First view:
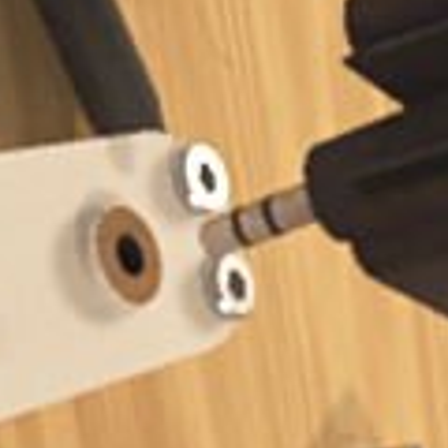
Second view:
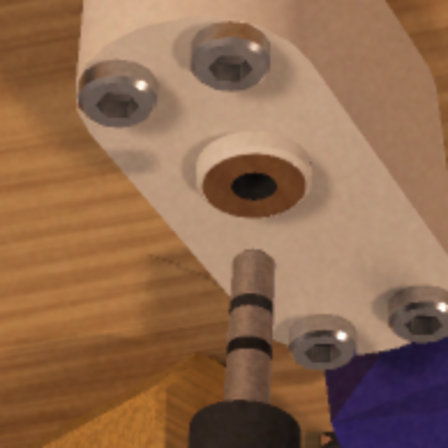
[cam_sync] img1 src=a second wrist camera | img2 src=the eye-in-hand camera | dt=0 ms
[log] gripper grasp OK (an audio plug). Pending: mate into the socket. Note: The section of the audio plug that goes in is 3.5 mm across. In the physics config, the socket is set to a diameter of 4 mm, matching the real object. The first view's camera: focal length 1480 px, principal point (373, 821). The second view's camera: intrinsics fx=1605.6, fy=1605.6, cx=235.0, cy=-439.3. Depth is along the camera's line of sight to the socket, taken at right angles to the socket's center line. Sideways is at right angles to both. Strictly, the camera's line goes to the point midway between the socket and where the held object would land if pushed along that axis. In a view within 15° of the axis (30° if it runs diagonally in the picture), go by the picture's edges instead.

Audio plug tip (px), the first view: (207, 241)
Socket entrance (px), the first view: (129, 255)
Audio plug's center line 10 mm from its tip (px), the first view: (294, 208)
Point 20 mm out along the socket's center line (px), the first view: (302, 204)
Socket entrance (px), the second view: (254, 186)
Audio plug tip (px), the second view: (254, 257)
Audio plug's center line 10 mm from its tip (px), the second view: (248, 377)
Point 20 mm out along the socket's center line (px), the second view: (258, 418)
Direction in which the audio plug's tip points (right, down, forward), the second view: [0.06, -0.55, 0.83]
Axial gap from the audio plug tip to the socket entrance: 0.8 cm
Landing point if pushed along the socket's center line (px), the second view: (252, 173)
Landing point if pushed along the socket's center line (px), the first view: (143, 260)
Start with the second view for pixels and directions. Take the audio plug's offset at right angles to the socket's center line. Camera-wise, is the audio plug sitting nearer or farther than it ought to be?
nearer
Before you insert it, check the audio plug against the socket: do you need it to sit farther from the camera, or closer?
Farther
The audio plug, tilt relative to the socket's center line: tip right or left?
Right
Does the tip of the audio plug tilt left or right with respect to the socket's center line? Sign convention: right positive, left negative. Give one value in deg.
+4
